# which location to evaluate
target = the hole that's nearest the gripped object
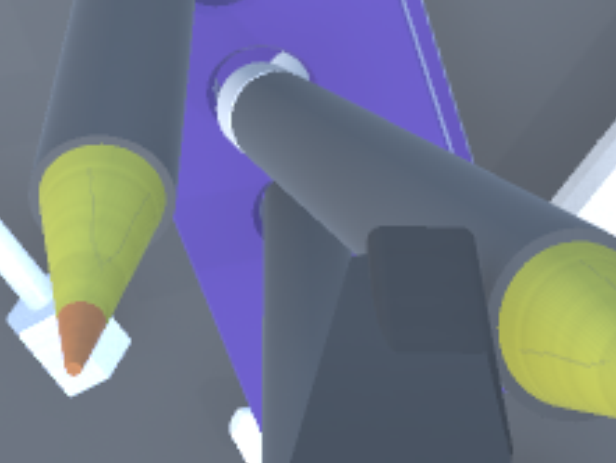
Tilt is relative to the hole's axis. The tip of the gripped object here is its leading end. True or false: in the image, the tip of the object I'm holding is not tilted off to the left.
False

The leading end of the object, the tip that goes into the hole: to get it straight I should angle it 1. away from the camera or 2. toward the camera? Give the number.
2

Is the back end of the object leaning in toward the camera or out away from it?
toward
